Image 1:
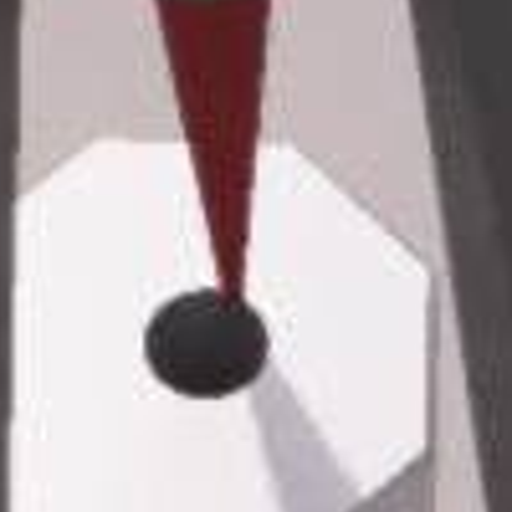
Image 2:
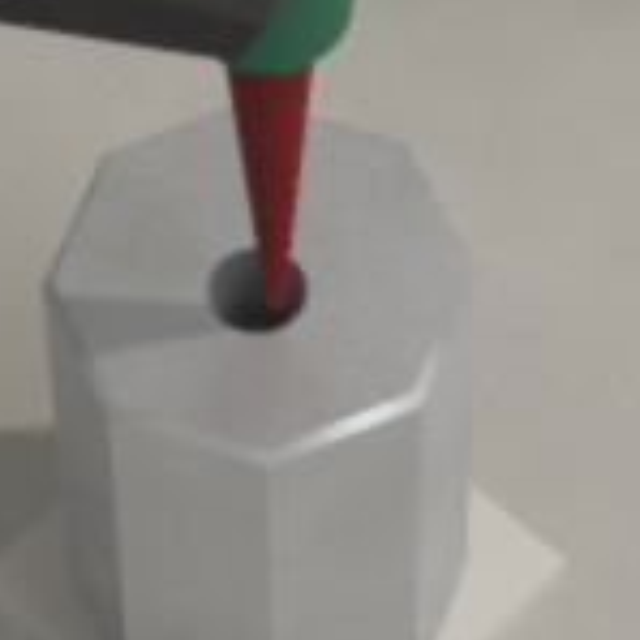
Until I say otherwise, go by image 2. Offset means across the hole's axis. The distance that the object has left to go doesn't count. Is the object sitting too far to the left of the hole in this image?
No
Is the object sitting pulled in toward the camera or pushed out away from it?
Pulled in toward the camera, 2.3 mm.
